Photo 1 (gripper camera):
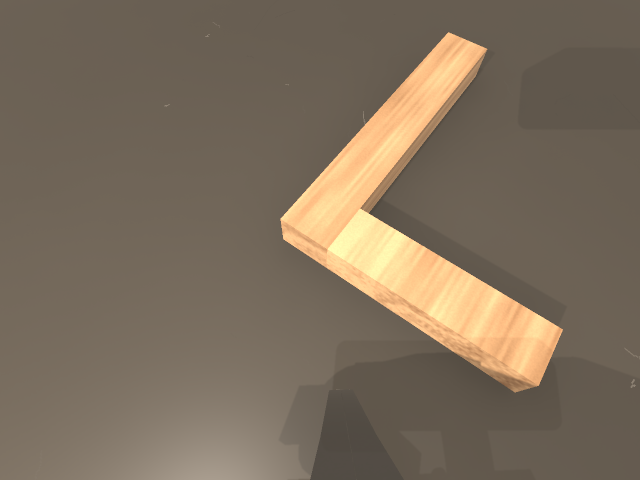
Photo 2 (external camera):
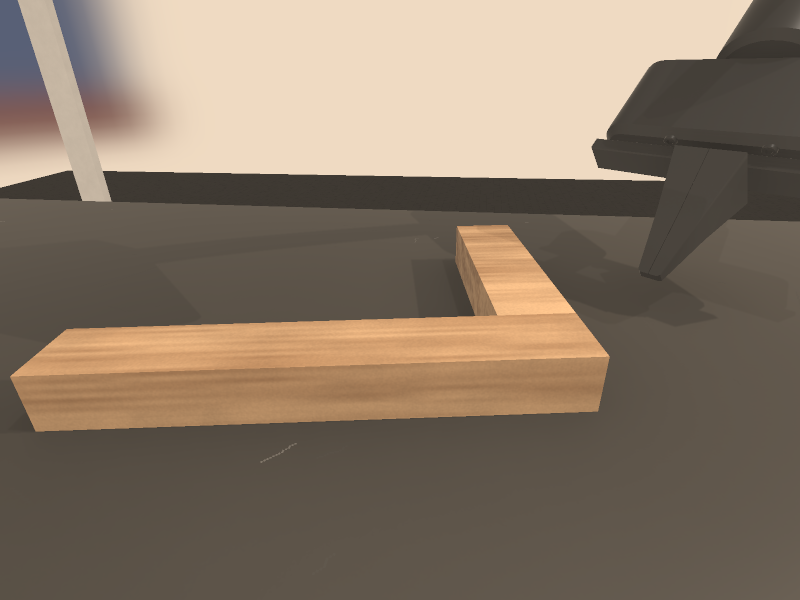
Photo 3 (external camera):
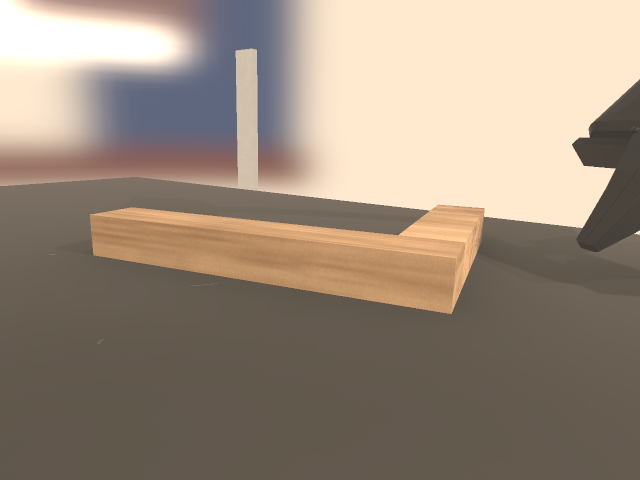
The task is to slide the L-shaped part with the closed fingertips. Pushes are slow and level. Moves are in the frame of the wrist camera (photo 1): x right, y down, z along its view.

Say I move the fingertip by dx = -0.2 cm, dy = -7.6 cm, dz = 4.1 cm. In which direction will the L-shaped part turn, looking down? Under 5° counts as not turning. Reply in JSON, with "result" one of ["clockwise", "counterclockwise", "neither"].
{"result": "clockwise"}
